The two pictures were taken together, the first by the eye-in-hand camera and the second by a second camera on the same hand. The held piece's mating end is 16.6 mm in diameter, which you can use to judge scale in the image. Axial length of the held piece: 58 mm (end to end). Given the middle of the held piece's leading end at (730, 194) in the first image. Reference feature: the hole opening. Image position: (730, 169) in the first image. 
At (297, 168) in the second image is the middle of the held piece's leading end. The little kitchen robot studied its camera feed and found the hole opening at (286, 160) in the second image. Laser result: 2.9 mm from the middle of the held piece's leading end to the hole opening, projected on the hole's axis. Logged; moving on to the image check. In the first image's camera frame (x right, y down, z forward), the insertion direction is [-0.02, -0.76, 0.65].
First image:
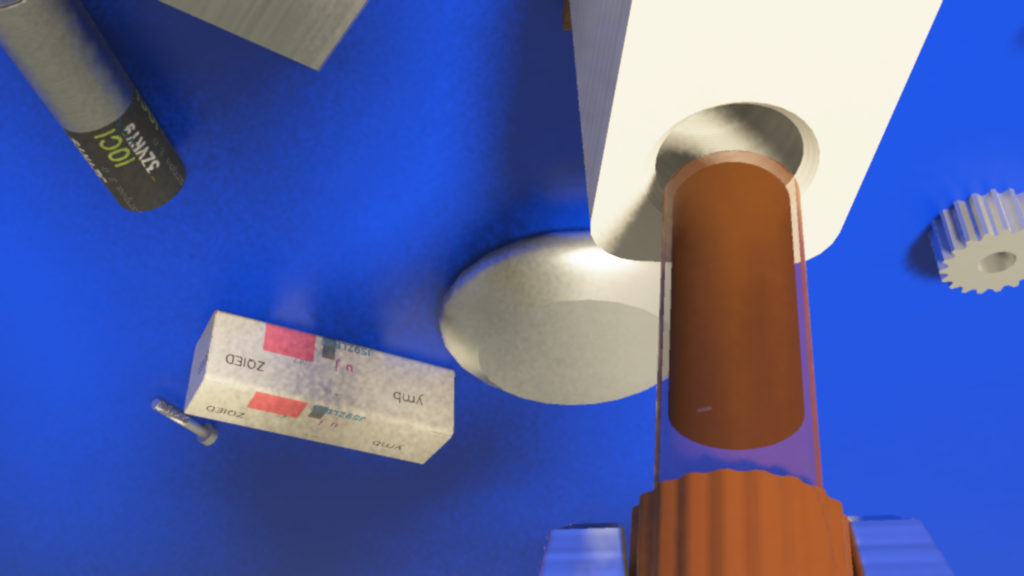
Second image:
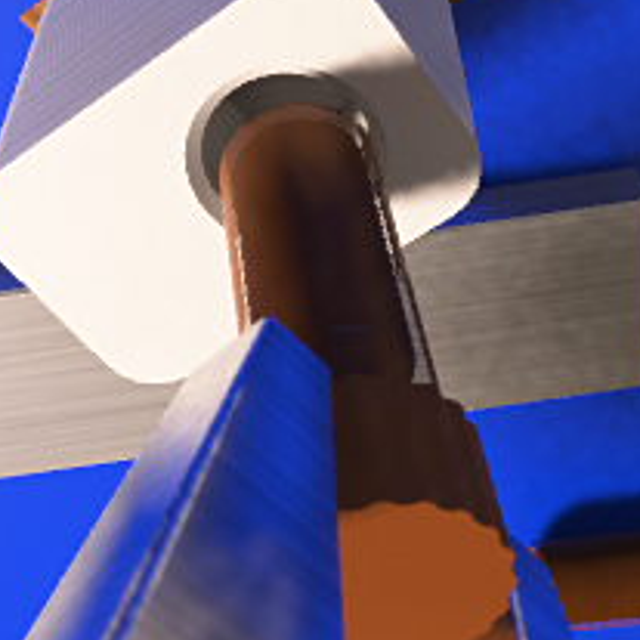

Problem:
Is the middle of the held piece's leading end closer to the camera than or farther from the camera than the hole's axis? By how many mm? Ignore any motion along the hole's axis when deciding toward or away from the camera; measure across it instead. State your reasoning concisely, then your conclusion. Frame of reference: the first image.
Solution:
The first image: leading end at (730, 194), hole at (730, 169)
The second image: leading end at (297, 168), hole at (286, 160)
Let g be the gap along the axis, d the offset away from the first image's camera, and s the offset to the right in the first image
s ≈ -0.6 mm
In the first image it looks 2.9 mm out along the axis: 0.71 g + 0.71 d = 2.9
In the second image it looks 0.8 mm out along the axis: 0.48 g - 0.75 d - 0.45 s = 0.8
Solving: g = 2.9 mm, d = 1.2 mm
Answer: Farther, 1.2 mm
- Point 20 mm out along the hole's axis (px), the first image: (757, 292)
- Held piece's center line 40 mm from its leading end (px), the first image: (736, 481)
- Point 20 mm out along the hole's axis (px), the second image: (285, 262)
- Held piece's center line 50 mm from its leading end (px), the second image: (365, 518)
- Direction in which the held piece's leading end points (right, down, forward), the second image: [-0.12, -0.69, 0.72]
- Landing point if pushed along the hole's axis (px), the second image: (297, 154)
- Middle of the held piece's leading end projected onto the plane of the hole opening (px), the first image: (727, 177)
